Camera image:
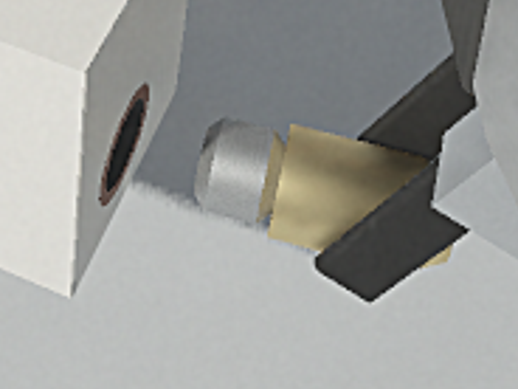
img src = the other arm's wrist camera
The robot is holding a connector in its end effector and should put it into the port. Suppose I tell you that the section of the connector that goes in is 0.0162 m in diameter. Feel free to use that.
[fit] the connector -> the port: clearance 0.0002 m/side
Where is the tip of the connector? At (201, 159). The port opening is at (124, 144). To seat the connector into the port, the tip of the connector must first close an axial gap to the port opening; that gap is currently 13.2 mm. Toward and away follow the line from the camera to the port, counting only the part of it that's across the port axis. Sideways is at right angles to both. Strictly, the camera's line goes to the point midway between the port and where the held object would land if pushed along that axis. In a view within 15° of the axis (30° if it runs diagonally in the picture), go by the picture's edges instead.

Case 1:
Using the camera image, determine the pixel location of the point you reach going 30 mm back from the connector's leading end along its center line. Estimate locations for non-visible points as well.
(369, 203)
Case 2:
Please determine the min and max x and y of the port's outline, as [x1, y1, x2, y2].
[105, 98, 143, 191]
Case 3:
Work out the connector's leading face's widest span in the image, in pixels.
67 px
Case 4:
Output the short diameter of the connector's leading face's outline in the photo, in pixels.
4 px
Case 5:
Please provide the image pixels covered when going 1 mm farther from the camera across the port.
1.1
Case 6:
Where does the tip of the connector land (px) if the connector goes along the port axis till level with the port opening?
(132, 133)
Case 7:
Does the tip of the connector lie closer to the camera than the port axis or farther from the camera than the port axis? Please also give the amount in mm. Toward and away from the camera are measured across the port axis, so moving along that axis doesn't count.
Unclear from this view: probably between 1 mm closer and 11 mm farther. A closer look or another angle would help.
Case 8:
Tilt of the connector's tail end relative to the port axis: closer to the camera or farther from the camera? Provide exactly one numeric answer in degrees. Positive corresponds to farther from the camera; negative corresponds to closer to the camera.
4.6
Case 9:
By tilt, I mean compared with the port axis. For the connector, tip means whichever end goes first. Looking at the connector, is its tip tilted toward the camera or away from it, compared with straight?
toward
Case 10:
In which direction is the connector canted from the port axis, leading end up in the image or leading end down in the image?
Down
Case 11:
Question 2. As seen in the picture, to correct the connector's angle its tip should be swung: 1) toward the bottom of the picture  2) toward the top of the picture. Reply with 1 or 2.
2
